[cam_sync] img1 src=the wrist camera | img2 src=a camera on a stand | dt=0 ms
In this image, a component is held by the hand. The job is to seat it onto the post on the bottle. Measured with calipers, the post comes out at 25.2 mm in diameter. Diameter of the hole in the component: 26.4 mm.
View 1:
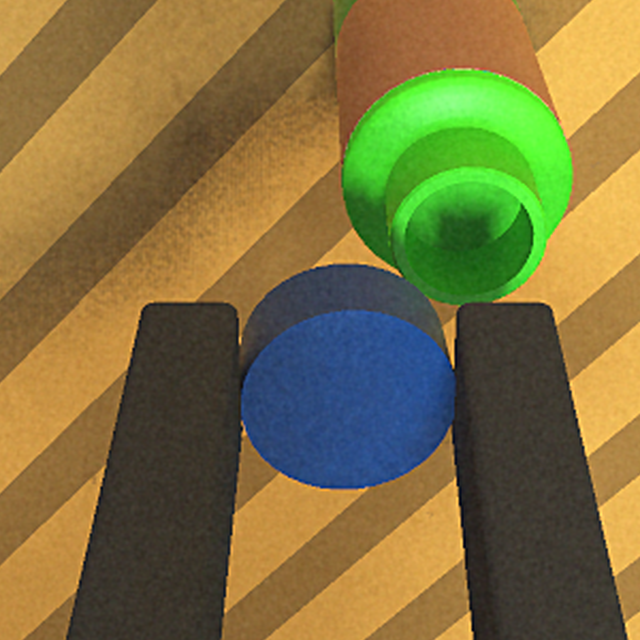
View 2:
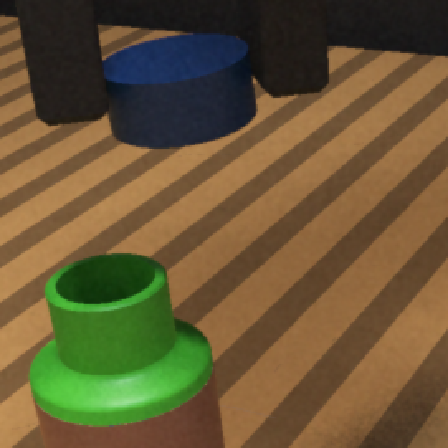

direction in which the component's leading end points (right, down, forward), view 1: [-0.08, -0.47, 0.88]
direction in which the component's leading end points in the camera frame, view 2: [0.10, 0.83, 0.54]
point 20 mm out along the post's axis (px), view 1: (482, 305)
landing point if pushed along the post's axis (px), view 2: (203, 260)
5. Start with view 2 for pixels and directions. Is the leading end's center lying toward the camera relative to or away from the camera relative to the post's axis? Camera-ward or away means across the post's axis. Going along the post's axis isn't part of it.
away
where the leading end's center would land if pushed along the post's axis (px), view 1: (337, 244)
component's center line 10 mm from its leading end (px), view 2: (175, 70)
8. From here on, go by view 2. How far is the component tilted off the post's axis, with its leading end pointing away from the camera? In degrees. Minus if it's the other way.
0.2
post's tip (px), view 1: (469, 239)
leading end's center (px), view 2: (185, 120)
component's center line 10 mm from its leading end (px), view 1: (347, 392)
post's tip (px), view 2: (105, 279)
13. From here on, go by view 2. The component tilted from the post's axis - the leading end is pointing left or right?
right
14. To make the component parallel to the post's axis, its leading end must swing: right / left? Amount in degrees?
left, 3.0°
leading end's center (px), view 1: (342, 351)
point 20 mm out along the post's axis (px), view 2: (89, 190)
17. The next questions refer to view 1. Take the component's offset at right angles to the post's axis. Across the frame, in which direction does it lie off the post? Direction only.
left
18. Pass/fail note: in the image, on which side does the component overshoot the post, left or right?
Left
